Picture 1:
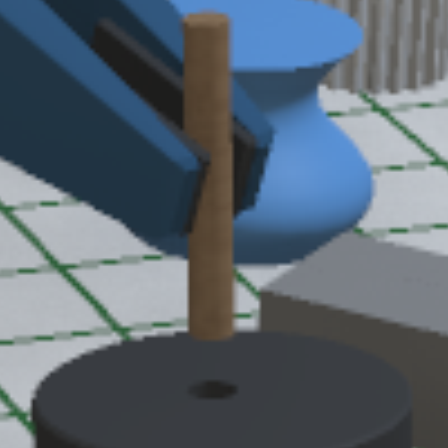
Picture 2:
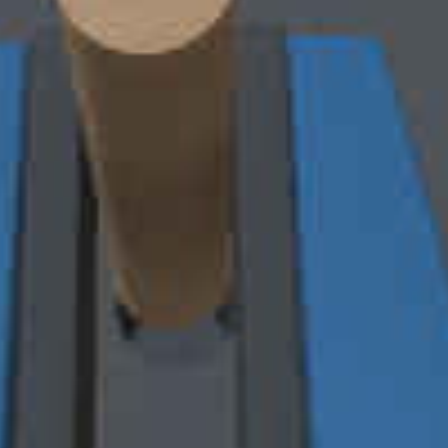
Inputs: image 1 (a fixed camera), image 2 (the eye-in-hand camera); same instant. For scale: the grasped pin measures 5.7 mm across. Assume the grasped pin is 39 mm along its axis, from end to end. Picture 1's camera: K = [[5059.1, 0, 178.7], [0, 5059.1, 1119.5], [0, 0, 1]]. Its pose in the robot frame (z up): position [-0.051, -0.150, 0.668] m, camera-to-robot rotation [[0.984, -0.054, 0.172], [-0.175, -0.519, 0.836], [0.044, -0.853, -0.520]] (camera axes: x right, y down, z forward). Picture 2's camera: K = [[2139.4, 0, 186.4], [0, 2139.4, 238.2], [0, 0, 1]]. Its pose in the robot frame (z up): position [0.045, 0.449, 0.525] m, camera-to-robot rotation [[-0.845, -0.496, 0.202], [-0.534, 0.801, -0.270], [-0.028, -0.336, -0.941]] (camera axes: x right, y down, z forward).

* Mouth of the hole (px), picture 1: [212, 390]
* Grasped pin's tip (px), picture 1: [212, 332]
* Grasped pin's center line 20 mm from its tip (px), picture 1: [209, 175]
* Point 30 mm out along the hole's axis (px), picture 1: [208, 156]
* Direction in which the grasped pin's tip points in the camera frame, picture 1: [0.02, 0.88, 0.47]
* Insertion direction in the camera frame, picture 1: [0.02, 0.88, 0.48]
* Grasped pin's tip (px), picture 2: [172, 273]
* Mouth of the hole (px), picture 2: [177, 309]
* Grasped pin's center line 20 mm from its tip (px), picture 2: [161, 152]
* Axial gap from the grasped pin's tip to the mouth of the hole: 7.5 mm
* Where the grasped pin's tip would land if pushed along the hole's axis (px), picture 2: [175, 308]
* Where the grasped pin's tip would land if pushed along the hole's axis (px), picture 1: [213, 390]
